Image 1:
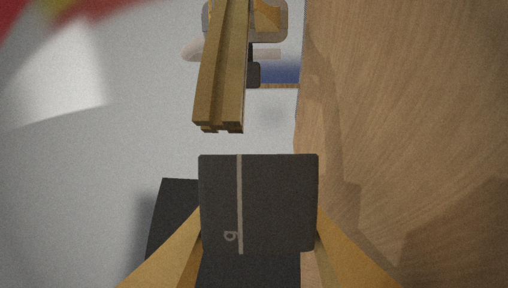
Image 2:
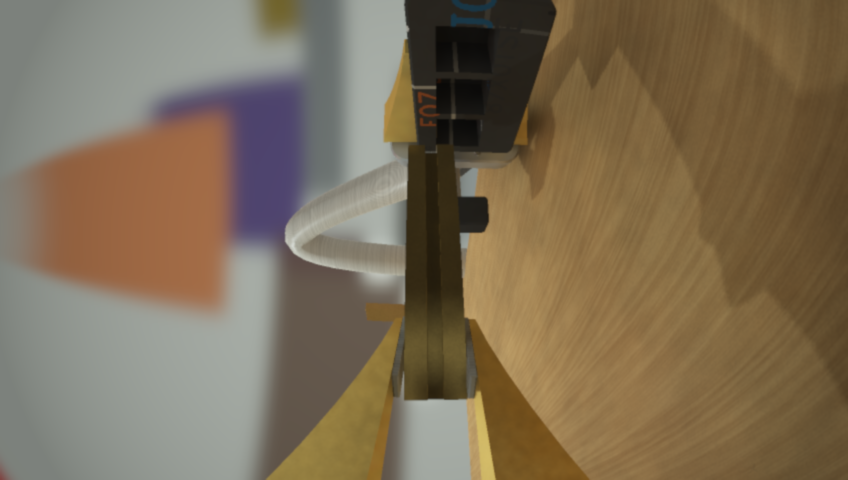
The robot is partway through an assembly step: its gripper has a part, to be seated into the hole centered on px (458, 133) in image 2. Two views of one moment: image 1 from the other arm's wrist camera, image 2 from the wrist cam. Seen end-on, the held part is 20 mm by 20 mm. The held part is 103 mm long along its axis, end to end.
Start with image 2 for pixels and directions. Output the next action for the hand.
Tilt the part's back end 2 degrees left and 8 degrees to the far side, pivoting on its tip. Move the part 13.1 mm right and 4.4 mm to the near side. Then guide it straight in.
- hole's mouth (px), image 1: (249, 154)
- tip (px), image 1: (219, 127)
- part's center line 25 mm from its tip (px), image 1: (224, 78)
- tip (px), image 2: (431, 159)
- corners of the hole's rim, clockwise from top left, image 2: (436, 118), (483, 119), (478, 146), (436, 145)
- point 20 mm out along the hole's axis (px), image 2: (460, 168)
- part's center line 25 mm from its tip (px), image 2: (432, 203)
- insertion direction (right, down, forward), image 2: [0.02, -0.95, 0.31]
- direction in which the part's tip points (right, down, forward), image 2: [-0.01, -0.90, 0.44]
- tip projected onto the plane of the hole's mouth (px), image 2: (431, 138)
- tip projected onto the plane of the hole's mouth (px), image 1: (219, 154)

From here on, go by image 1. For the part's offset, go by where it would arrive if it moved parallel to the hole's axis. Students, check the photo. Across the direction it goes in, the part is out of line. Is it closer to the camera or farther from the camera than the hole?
Closer

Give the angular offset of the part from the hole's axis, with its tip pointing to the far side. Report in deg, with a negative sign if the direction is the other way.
-7

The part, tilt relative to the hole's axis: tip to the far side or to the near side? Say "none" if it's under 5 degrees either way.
near side
